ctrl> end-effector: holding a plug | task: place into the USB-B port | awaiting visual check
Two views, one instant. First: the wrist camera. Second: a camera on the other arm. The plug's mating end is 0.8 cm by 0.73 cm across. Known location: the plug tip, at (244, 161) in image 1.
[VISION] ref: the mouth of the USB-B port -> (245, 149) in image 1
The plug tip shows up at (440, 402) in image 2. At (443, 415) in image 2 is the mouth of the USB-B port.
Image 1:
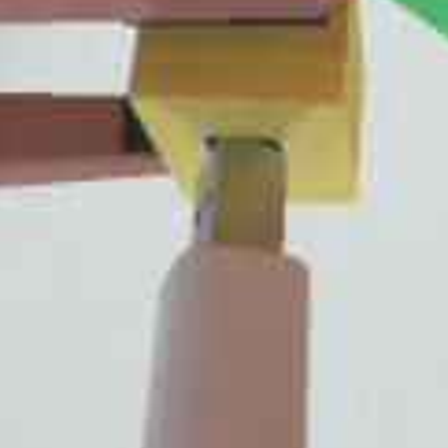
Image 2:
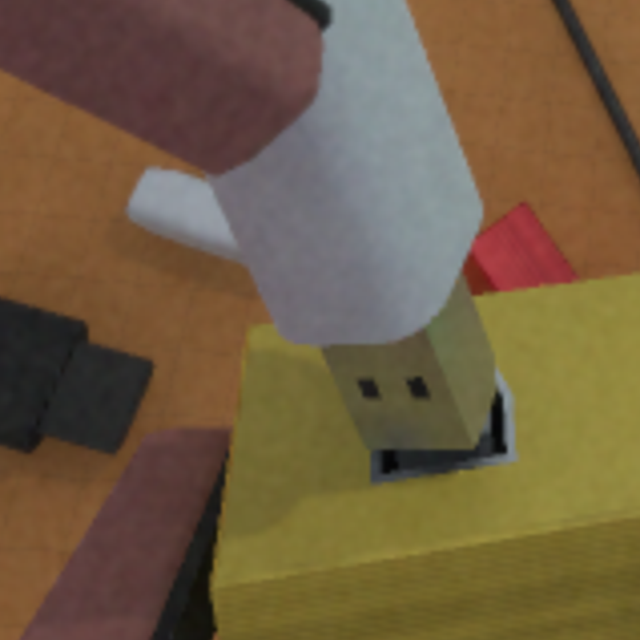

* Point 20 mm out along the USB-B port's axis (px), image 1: (221, 365)
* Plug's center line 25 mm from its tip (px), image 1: (225, 421)
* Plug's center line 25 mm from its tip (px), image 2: (317, 109)
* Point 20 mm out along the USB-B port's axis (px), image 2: (426, 185)
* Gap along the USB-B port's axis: 1 mm
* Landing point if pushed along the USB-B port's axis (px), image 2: (441, 415)
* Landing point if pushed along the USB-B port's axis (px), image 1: (245, 149)

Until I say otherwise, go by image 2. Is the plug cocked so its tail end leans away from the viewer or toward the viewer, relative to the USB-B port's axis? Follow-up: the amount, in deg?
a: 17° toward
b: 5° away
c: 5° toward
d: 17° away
b

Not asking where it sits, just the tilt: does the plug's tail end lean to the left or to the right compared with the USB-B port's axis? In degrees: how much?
Left, 14°

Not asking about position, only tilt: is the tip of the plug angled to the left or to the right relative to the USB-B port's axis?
Right

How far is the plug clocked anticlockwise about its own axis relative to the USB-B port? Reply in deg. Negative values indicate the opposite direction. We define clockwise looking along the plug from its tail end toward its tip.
-22

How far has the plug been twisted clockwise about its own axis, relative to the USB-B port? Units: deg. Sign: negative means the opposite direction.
+22

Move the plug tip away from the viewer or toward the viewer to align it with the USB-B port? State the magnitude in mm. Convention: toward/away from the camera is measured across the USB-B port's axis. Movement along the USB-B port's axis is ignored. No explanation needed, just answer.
0 mm

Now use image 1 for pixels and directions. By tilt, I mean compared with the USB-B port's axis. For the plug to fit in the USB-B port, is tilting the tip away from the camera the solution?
No

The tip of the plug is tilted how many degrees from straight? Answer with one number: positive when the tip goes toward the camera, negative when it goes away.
-15°

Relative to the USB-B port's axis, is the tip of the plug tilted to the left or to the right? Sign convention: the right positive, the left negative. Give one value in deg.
-2

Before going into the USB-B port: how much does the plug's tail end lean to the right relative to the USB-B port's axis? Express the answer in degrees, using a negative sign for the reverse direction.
+2
